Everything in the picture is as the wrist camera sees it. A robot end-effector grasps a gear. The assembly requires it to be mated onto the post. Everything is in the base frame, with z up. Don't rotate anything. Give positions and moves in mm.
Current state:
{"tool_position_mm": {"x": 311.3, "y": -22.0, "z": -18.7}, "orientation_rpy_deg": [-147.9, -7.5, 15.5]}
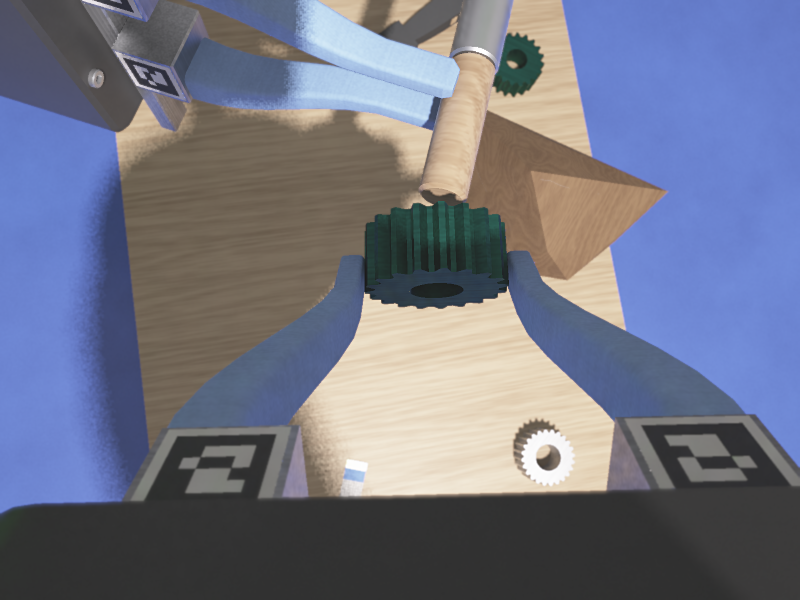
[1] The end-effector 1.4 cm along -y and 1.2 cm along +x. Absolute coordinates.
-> {"x": 323.3, "y": -36.0, "z": -18.7}
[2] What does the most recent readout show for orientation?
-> [-147.9, -7.5, 15.5]
